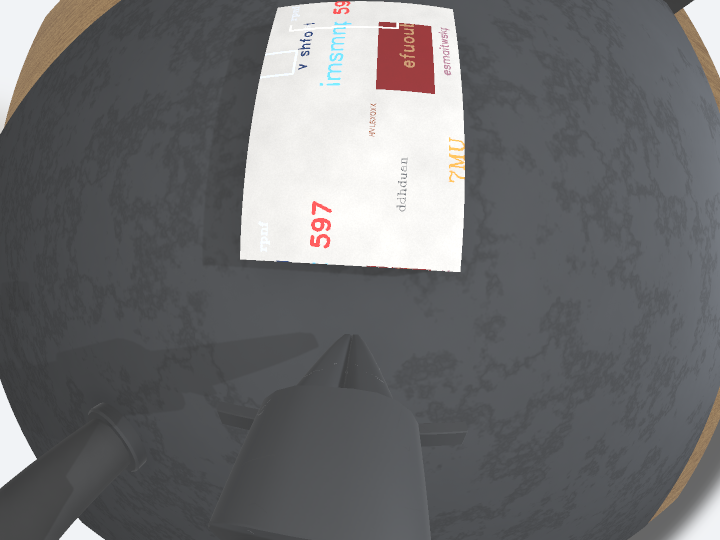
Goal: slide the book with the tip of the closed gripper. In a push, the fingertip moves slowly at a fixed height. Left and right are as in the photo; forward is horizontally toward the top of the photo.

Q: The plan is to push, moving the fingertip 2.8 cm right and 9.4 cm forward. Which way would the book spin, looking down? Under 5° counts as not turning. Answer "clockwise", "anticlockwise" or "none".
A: anticlockwise

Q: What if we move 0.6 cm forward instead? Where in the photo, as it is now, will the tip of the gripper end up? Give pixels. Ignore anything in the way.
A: (351, 330)
